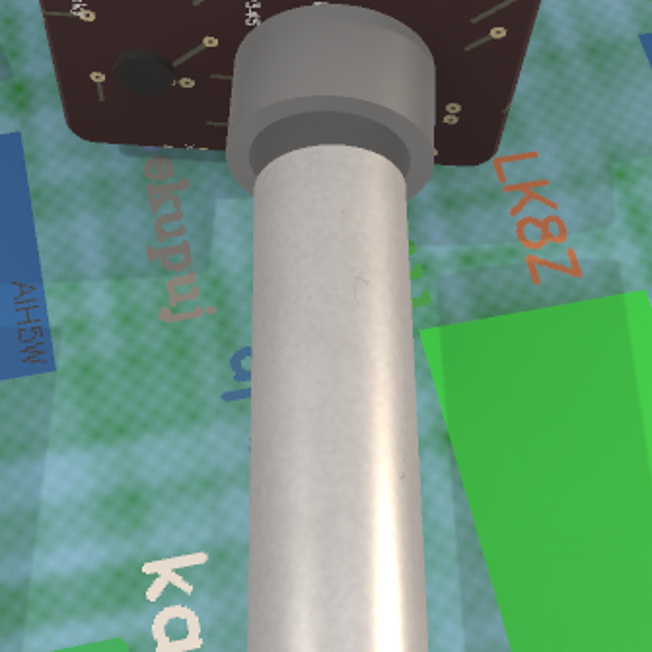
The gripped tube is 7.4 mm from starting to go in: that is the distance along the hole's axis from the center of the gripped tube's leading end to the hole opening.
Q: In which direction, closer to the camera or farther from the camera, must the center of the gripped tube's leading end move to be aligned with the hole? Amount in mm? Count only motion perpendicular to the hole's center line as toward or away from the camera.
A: 5.1 mm farther

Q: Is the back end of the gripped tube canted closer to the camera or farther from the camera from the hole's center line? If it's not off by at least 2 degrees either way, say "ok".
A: ok

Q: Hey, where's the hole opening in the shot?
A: [329, 161]

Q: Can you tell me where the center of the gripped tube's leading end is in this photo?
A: [329, 191]

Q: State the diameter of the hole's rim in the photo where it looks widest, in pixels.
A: 161

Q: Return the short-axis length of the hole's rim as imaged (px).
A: 95

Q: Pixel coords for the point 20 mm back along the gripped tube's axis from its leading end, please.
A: [332, 360]

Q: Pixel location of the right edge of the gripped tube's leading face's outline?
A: [405, 191]

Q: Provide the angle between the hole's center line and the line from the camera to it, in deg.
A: 55

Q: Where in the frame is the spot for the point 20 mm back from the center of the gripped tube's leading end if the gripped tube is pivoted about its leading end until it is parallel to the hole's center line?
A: [320, 362]

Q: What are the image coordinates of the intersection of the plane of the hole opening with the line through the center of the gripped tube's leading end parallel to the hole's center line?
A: [333, 133]

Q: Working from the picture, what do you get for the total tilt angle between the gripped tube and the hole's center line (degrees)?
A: 4
